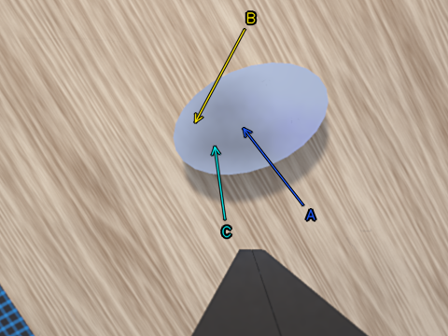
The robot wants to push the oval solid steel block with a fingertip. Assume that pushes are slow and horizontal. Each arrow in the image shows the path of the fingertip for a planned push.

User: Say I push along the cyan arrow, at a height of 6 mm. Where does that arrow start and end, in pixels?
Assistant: From [224, 219] to [214, 146]

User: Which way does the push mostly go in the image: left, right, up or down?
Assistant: up

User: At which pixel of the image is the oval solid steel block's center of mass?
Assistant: [248, 119]

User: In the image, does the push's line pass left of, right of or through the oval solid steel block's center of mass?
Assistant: Left of it

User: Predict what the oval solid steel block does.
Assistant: It slides, and turns clockwise by about 15° (seen from above).
